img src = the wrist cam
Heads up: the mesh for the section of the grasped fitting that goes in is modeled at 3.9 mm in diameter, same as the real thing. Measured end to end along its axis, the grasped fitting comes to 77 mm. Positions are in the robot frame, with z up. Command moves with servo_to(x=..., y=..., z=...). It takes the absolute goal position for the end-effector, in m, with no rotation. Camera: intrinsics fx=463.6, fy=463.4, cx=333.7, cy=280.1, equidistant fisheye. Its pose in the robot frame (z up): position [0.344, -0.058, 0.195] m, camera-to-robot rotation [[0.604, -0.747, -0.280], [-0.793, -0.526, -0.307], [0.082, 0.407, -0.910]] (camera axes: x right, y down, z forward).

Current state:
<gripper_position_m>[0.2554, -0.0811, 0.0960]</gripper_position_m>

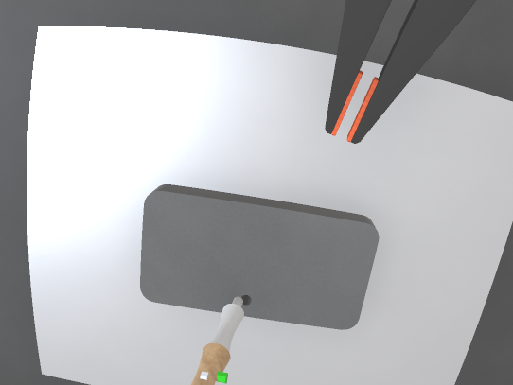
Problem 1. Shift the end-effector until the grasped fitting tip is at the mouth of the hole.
servo_to(x=0.2569, y=-0.0836, z=0.0956)
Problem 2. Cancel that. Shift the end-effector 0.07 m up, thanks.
servo_to(x=0.2554, y=-0.0811, z=0.1660)
